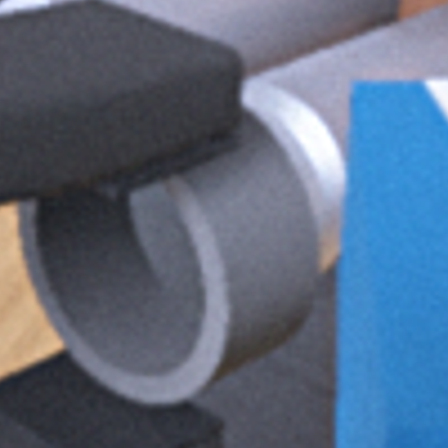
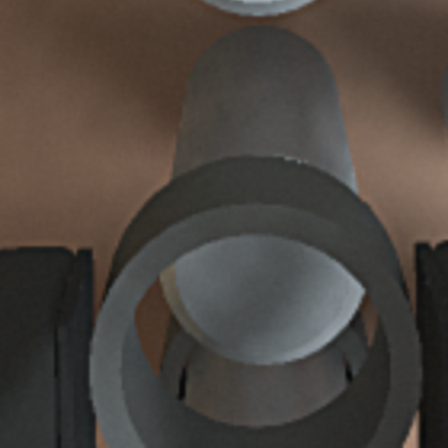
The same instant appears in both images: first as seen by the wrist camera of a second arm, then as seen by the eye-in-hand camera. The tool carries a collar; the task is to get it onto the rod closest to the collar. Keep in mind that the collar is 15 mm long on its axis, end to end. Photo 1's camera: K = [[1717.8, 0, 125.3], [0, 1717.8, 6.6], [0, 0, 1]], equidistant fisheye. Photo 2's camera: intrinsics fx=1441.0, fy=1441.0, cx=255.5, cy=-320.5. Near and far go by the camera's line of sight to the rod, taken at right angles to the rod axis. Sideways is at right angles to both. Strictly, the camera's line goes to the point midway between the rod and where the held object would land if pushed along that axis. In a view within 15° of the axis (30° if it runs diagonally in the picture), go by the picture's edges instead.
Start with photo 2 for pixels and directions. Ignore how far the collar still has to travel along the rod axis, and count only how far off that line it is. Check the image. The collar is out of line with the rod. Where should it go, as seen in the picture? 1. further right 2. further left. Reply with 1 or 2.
1
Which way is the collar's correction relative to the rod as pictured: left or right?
Right
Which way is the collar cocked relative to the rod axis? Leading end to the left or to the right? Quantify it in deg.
0°
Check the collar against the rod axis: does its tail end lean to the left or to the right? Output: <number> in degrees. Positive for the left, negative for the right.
0
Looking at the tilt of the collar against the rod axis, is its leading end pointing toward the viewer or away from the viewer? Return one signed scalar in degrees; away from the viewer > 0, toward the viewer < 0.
0
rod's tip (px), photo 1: [257, 188]
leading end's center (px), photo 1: [211, 220]
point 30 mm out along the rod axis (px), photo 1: [63, 273]
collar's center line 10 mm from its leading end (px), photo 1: [147, 248]
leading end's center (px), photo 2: [255, 304]
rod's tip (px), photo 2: [263, 266]
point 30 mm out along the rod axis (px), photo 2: [265, 398]
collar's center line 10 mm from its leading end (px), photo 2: [255, 347]
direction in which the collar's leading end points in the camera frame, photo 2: [0.00, 0.00, 1.00]
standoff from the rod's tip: 8 mm
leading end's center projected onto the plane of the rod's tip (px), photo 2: [255, 272]
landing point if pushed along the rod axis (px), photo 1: [261, 197]
